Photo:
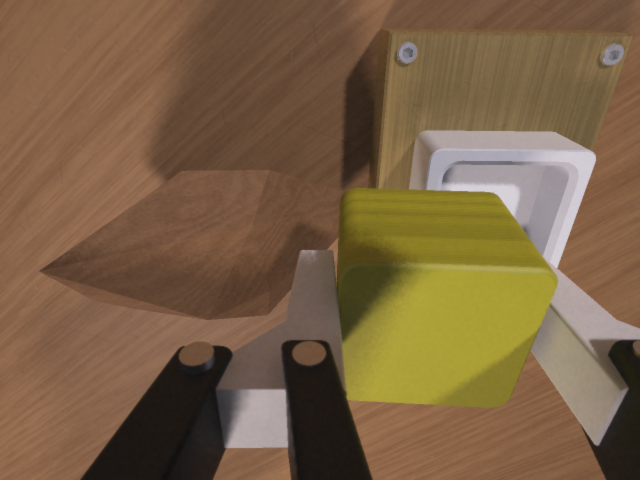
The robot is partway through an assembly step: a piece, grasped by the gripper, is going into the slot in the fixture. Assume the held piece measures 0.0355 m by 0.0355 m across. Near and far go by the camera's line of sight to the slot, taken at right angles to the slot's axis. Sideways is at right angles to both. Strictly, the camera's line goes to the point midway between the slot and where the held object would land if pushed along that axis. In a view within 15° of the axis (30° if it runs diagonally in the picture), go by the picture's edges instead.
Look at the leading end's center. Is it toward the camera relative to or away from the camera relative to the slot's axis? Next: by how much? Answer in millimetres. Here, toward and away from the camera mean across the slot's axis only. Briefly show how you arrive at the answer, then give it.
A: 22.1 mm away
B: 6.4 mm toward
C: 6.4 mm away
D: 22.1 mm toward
Leading end at (411, 255), slot at (496, 224)
Gap along the axis ≈ 25.9 mm
Pushed straight in, it lands at (394, 209)
Its miss has a component of 63.3 px toward the camera
Scale that way ≈ 2.87 px/mm
Offset = 63.3 / 2.87 = 22.1 mm
=> D

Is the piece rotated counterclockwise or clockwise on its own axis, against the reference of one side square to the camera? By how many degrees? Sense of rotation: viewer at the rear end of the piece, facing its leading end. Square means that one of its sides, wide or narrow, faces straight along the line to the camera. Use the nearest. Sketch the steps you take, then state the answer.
Across its leading end, its midline runs from (340, 252) to (482, 257)
Square to the camera, that would run from (343, 270) to (484, 238)
So it's rolled about 18° clockwise
=> clockwise, 18 degrees

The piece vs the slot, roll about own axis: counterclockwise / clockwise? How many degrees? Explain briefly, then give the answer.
Across its leading end, its midline runs from (340, 252) to (482, 257)
Matched to the slot, that would run from (340, 252) to (482, 257)
So it's rolled about 0°
=> 0 degrees

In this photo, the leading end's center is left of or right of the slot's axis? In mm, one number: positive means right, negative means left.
-22.9

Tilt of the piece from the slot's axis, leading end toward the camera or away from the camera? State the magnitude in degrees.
toward, 1 degree

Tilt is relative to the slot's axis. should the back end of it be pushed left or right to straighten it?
right

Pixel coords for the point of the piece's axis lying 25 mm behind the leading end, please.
(429, 330)

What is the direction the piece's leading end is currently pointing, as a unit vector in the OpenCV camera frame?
[0.06, -0.53, 0.84]

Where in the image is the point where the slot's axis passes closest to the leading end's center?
(536, 273)

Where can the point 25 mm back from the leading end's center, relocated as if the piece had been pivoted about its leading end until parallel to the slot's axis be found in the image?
(436, 325)
